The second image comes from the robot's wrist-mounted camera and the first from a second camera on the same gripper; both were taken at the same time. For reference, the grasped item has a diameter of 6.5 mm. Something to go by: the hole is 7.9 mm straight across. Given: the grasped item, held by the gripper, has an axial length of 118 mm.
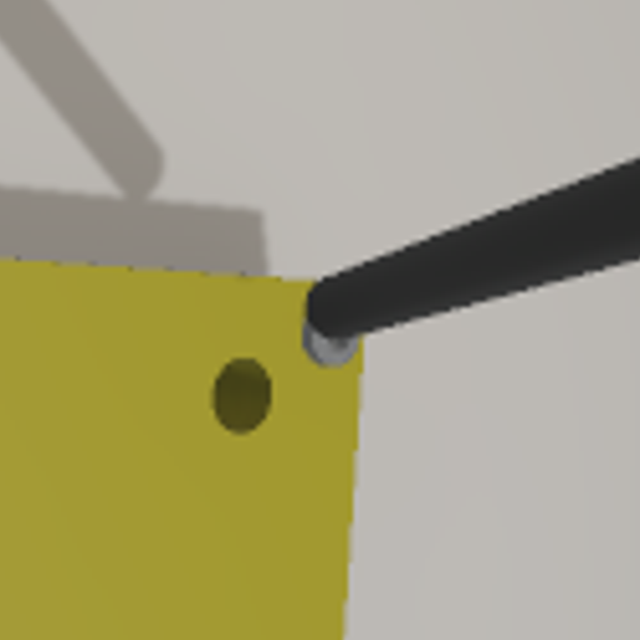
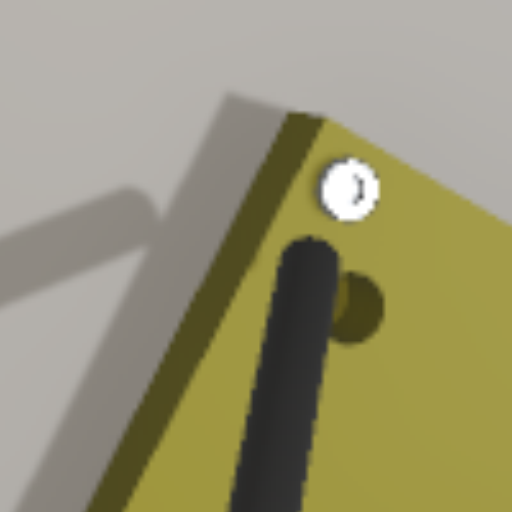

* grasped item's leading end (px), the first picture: (336, 307)
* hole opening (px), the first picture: (242, 395)
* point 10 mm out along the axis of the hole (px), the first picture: (307, 403)
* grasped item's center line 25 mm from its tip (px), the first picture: (405, 285)
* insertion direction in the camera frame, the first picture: [-0.70, -0.08, 0.71]
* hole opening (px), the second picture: (350, 308)
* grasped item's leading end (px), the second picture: (309, 265)
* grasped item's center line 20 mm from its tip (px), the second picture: (292, 361)
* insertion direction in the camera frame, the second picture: [-0.24, -0.33, 0.91]
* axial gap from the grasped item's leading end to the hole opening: 11.6 mm
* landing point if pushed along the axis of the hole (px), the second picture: (282, 254)
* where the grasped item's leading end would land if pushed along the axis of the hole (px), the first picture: (260, 301)
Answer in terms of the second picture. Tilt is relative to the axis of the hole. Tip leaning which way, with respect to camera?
Away from the camera.
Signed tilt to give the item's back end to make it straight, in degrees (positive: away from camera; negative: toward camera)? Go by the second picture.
+10°
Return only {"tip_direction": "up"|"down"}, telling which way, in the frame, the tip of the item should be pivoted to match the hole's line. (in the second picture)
{"tip_direction": "down"}
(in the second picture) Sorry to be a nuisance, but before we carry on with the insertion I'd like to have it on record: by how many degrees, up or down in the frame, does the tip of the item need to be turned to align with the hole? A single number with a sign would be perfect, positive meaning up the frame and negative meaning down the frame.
-27°
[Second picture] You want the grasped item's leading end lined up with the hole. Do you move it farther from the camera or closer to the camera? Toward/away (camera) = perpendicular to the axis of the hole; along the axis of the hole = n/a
farther
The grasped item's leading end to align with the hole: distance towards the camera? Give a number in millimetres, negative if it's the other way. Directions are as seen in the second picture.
-9.4
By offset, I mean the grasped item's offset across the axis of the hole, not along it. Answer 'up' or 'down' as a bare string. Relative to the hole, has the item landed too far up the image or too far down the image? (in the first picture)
up
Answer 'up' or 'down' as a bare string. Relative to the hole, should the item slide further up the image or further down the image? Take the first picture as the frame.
down
